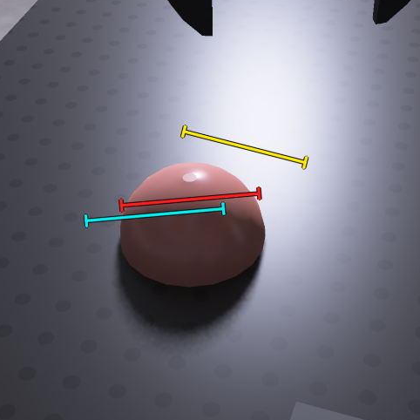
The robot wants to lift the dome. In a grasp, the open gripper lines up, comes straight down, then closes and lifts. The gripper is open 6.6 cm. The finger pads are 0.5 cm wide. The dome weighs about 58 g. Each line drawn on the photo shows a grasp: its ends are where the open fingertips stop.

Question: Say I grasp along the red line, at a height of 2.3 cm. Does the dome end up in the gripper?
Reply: No
